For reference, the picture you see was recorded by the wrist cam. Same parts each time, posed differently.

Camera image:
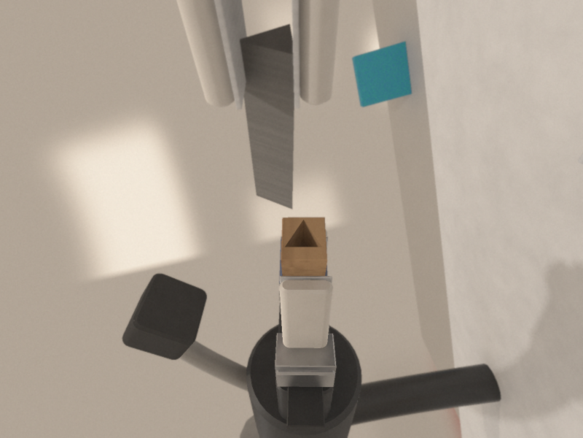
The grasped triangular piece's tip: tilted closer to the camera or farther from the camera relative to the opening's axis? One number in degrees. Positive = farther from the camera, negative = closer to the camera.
-1
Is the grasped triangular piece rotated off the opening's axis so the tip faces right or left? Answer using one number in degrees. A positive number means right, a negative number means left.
-2
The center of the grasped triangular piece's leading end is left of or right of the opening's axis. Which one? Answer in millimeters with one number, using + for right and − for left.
-9

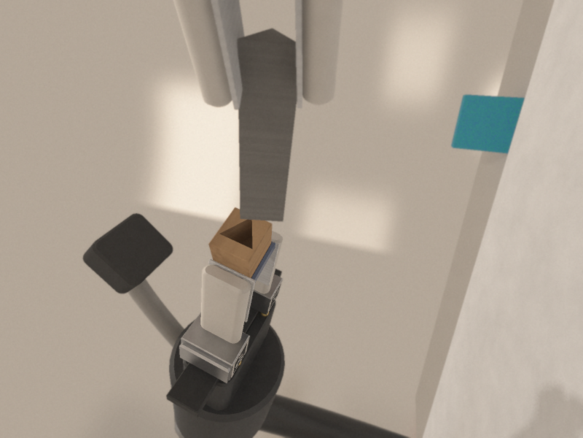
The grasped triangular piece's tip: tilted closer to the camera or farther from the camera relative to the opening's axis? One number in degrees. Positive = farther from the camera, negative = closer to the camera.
-13
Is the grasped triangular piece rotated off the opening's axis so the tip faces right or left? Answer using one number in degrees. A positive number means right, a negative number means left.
-3
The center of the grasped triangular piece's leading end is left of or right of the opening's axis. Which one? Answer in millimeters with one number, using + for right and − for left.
8

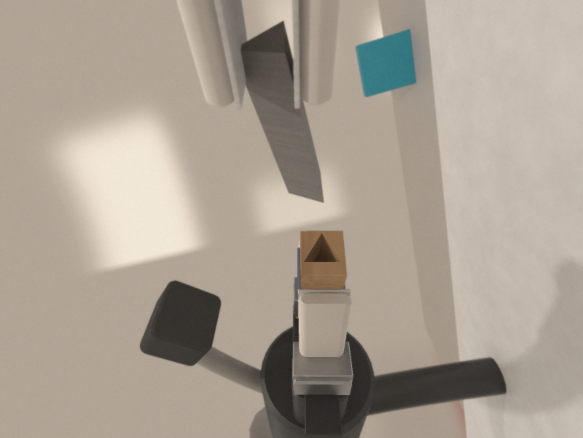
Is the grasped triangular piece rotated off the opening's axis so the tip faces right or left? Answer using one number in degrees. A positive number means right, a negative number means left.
12
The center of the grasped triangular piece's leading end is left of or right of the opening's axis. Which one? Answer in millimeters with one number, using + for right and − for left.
-6
